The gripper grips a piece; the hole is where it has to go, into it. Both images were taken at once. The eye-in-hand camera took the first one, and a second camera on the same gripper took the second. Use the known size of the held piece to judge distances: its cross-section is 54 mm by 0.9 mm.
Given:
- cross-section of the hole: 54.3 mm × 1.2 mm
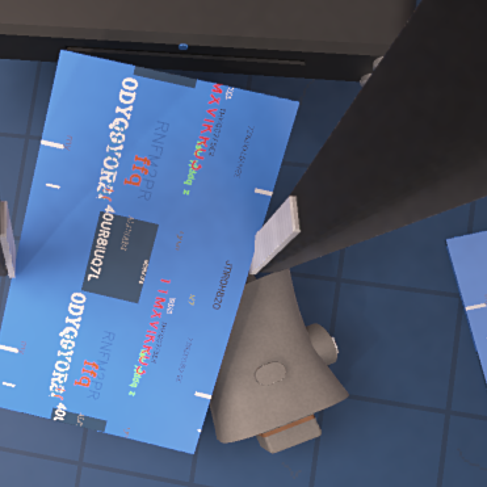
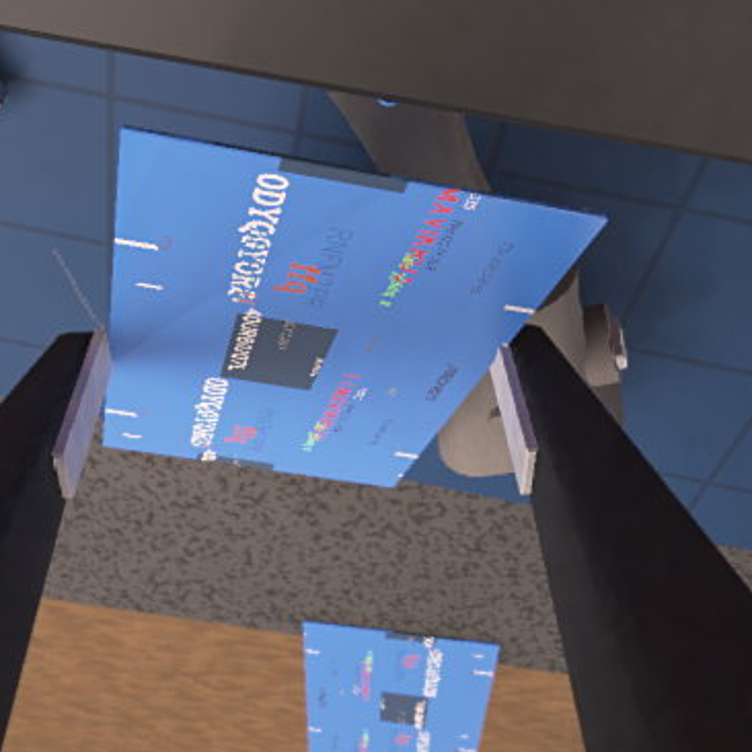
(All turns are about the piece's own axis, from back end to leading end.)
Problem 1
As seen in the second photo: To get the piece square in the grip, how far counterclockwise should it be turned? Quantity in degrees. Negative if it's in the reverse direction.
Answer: +4.0
